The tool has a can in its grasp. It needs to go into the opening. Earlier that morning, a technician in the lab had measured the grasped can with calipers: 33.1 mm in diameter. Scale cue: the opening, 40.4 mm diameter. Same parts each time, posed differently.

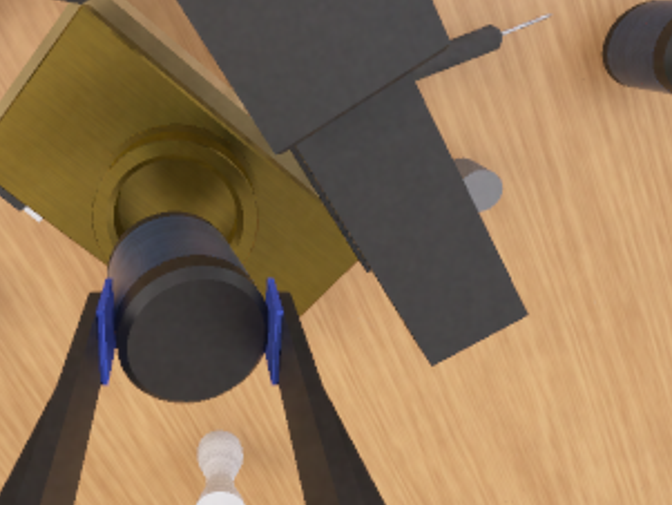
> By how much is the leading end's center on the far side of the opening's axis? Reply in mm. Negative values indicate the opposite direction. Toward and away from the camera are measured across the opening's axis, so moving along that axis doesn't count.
0

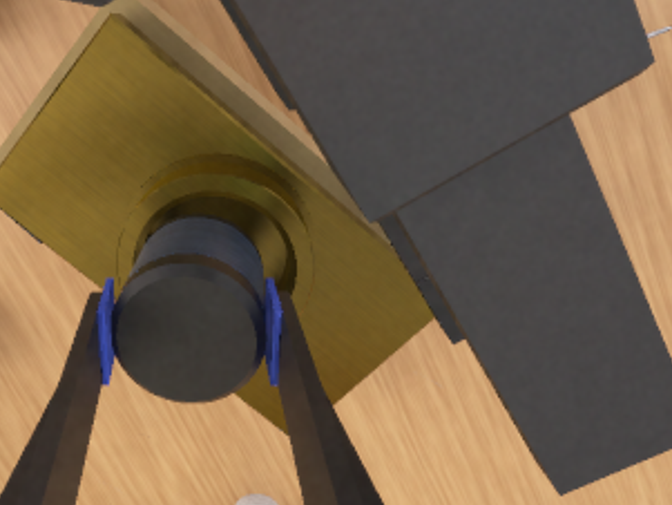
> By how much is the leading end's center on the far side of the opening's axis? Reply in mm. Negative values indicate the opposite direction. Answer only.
0
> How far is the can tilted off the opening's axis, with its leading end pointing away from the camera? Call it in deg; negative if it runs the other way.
0

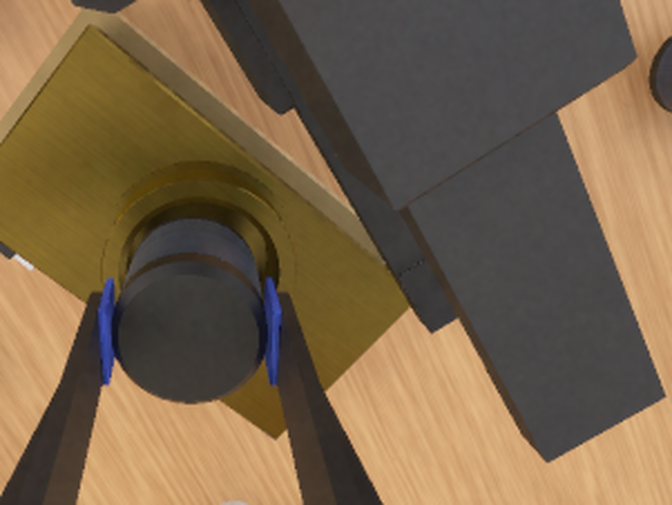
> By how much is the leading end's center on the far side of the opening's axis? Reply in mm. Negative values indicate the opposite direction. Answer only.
-2
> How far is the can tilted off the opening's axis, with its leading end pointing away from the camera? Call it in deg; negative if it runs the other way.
0

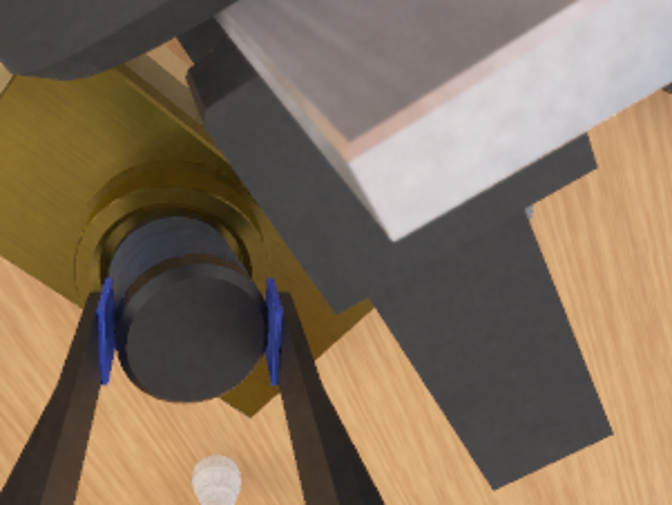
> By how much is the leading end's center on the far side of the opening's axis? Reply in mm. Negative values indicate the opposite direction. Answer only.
-4
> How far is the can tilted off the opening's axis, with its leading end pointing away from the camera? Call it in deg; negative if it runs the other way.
6

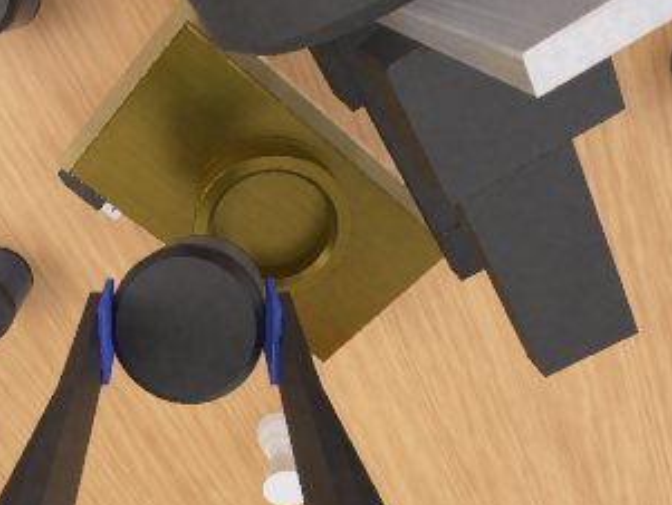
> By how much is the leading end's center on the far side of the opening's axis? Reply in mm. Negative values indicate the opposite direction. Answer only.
-4
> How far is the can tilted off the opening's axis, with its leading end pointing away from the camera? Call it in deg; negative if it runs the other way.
21

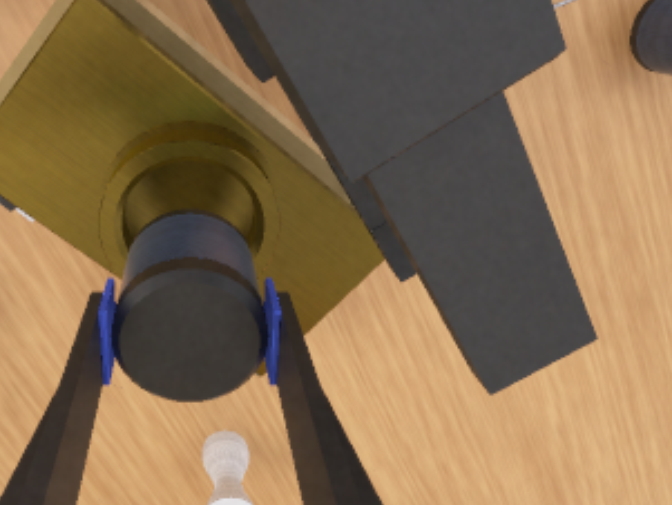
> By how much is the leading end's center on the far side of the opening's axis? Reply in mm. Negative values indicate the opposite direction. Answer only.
2
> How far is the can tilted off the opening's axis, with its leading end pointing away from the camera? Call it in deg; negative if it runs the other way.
0

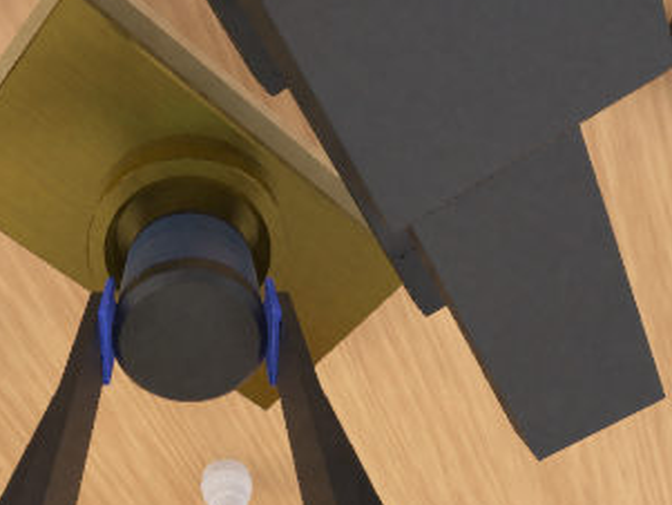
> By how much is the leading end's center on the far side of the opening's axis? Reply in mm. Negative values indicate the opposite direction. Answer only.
2
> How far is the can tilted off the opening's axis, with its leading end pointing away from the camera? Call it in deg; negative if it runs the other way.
0

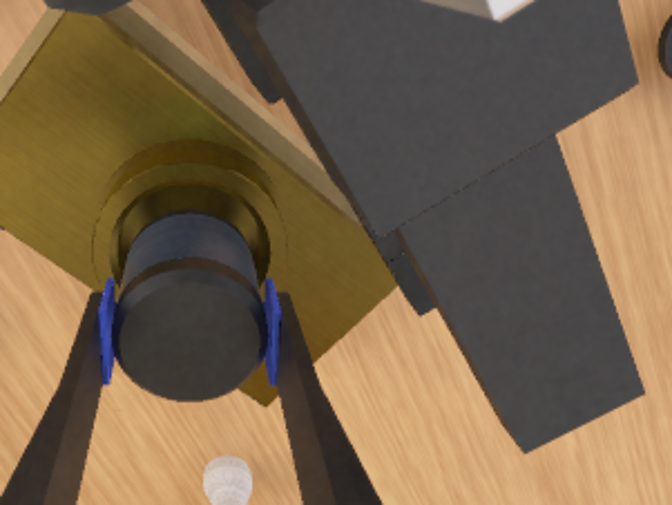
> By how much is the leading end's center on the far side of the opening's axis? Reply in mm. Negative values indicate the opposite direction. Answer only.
0
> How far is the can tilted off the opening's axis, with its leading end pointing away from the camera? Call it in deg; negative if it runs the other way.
0
